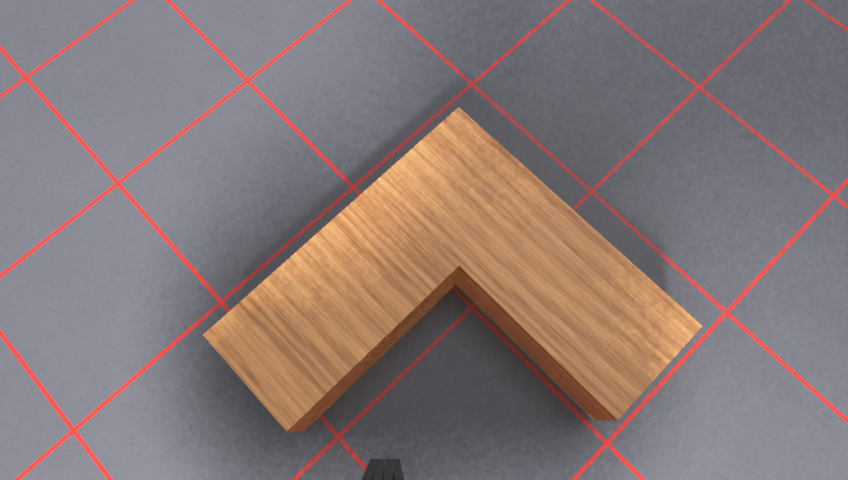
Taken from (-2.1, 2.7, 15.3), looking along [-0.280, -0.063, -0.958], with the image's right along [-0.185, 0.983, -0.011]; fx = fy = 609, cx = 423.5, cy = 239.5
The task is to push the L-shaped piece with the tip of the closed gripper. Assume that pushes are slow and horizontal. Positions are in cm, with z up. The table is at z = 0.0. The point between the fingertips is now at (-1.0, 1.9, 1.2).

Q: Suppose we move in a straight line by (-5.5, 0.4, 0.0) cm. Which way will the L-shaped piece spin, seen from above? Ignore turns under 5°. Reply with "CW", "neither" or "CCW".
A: CW
